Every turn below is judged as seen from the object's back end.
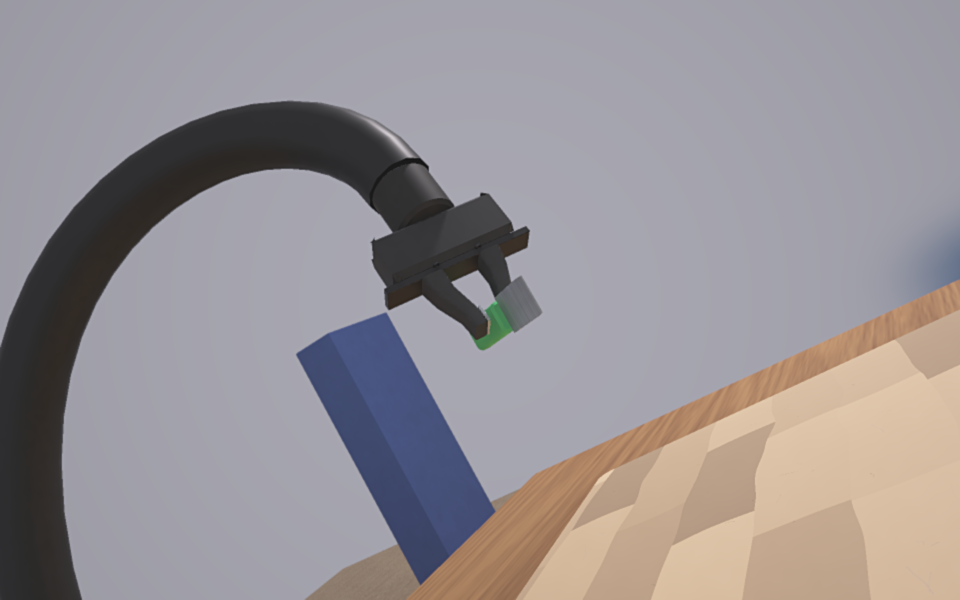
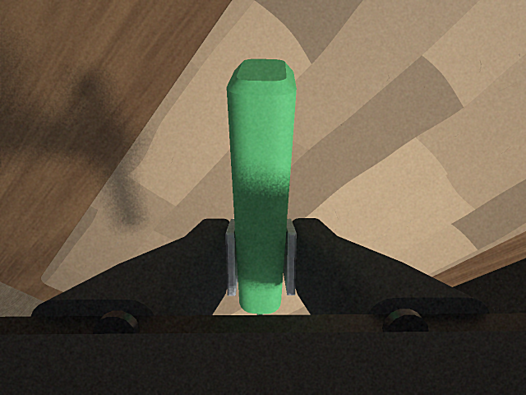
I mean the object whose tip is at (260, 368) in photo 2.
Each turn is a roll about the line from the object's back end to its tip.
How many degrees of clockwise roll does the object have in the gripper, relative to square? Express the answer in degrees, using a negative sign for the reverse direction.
2.7

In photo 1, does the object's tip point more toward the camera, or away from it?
Toward
